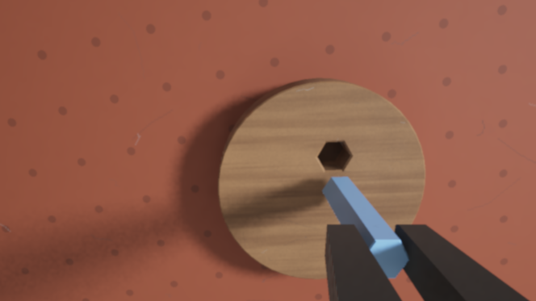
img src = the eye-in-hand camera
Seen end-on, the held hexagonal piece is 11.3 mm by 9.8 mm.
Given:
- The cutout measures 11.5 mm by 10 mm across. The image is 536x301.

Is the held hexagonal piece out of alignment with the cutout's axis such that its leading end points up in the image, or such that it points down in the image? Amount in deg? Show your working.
Leading end at (338, 190)
50 mm back along its center line: (381, 254)
If it were straight, that would be at (380, 259)
The difference has a component of 4.8 px up in the image
At about 3.85 px/mm, that's 4.8 / 3.85 = 1.2 mm
Its tail end leans asin(1.2 / 50) = 1° that way, so its leading end points down in the image
So: 1 degree down

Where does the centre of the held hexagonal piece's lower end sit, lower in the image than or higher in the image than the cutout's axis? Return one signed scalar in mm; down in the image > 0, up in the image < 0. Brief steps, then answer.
Leading end at (338, 190), cutout at (334, 156)
Gap along the axis ≈ 5.3 mm
Pushed straight in, it lands at (335, 185)
Its miss has a component of 29.0 px down in the image
Scale that way ≈ 2.77 px/mm
Offset = 29.0 / 2.77 = 10.5 mm
So: 10.5
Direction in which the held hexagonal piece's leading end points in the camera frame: [-0.01, -0.34, 0.94]
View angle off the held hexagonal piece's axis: 21 degrees
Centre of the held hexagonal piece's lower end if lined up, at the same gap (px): (337, 160)
